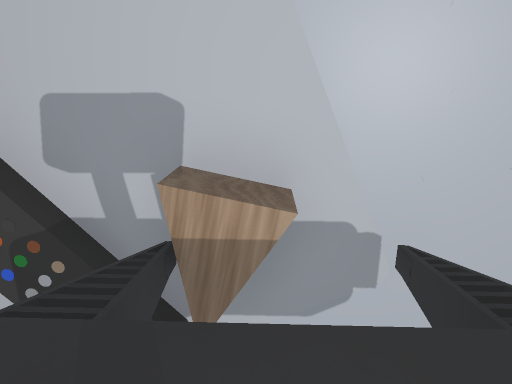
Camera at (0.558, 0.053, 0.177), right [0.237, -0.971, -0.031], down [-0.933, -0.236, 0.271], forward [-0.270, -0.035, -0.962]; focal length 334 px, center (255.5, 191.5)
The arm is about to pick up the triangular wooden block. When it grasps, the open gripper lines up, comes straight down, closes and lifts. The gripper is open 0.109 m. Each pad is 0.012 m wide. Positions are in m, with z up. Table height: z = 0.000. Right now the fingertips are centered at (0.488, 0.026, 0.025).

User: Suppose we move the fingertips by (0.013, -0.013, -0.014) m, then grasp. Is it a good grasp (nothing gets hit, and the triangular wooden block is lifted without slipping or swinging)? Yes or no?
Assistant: No

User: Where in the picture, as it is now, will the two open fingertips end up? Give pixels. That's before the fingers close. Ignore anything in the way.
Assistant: (211, 225) and (418, 228)

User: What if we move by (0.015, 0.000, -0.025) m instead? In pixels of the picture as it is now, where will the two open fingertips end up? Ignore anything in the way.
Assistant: (192, 208) and (389, 211)

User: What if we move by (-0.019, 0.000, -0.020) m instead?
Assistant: (179, 265) and (371, 269)

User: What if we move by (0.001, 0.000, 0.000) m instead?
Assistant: (176, 251) and (396, 255)
